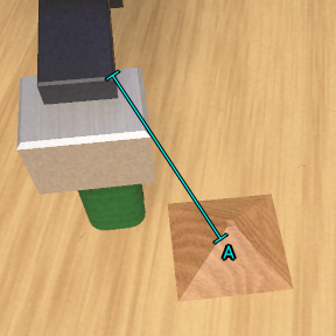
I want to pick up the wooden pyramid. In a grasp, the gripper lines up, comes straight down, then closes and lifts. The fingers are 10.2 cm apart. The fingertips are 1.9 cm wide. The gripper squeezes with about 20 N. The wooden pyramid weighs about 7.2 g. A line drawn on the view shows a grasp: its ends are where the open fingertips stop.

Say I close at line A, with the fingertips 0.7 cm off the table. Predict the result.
A finger hits the wooden pyramid on the way in.
